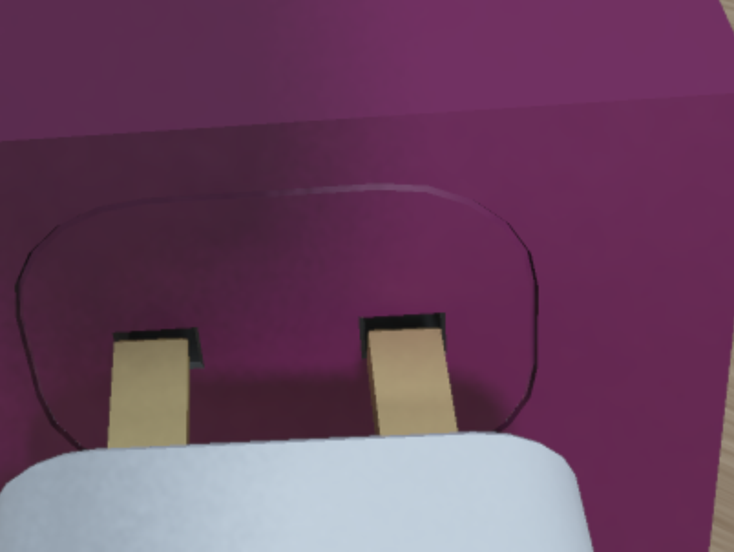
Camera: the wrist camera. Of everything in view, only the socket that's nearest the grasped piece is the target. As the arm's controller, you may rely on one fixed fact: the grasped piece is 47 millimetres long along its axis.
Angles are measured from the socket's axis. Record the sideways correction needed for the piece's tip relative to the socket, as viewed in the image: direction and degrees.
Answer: Right, 3°

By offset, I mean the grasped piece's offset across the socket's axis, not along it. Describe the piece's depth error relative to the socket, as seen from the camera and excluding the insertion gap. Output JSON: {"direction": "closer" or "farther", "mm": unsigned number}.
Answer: {"direction": "closer", "mm": 2.1}

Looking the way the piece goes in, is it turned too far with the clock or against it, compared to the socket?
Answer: With it

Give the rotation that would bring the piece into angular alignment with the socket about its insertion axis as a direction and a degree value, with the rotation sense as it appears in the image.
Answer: anticlockwise 5 deg

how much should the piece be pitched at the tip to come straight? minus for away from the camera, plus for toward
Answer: -4°

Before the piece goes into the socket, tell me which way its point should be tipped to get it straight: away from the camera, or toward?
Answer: Away

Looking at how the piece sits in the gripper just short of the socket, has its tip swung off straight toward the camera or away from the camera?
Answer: Its tip has swung 4° toward the camera.
